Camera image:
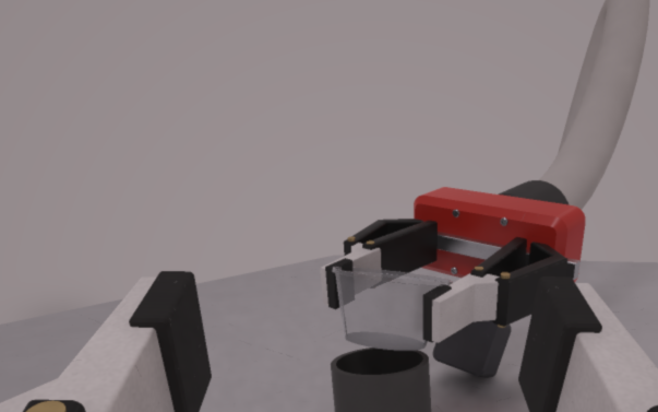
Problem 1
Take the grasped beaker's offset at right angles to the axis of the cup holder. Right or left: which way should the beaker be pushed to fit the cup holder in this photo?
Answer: It should be pushed to the left.
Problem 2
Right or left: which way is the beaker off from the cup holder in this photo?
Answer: It's off to the right.
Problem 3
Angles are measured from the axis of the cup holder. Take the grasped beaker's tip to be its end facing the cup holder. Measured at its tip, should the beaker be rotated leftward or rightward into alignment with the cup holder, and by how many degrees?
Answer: Rightward, 10°
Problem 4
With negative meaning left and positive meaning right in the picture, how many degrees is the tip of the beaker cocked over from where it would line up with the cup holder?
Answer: -10°
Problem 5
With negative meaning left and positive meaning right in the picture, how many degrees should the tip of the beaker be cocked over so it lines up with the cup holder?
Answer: 10°
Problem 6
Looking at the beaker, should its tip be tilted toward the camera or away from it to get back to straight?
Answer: away
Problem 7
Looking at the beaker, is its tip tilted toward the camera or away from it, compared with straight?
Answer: toward
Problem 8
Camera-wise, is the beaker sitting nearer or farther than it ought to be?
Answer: farther
